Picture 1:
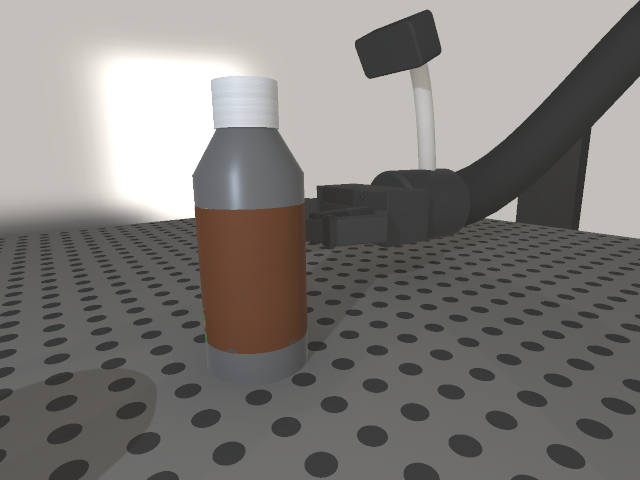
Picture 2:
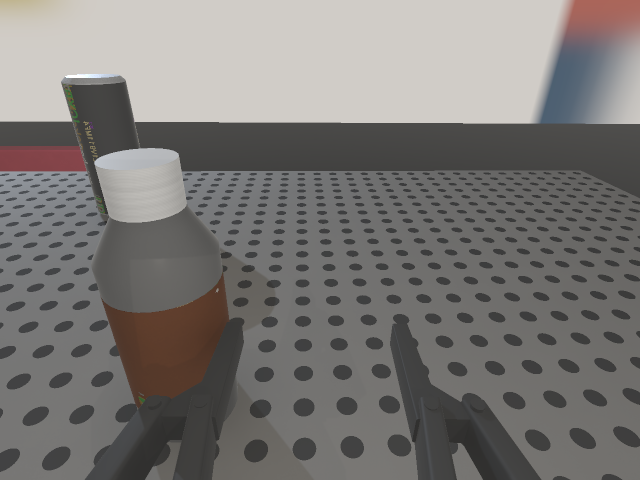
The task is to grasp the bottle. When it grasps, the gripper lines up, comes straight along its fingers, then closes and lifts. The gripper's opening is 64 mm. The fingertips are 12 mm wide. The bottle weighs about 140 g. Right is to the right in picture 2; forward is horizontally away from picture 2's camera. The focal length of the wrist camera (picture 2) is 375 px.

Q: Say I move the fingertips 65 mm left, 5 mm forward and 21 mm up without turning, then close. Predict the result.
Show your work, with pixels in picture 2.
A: Open fingertips: (83, 285) and (237, 287)
Their height above the table: 75 mm
Way in: clear.
The fingers overlap it by 19 mm from their tips.
Width at the pads: 46 mm
Once gripped, the pads press on it about 15° from head-on.
Weight: about 140 g
Center of mass: (172, 316)
The pads can hold that.
Answer: It's held firmly, and lifts cleanly.

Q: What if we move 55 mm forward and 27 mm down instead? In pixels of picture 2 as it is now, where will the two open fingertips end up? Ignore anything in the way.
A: (263, 303) and (371, 304)

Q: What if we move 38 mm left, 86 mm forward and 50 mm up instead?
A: (195, 160) and (308, 162)

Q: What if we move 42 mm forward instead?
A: (257, 278) and (377, 279)

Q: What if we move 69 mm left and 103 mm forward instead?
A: (167, 226) and (263, 227)

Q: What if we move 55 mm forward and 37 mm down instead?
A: (264, 317) and (369, 318)

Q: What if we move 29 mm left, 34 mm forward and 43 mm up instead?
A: (184, 208) and (324, 210)

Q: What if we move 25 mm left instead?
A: (183, 332) and (332, 333)

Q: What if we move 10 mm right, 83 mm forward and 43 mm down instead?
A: (284, 297) and (378, 298)
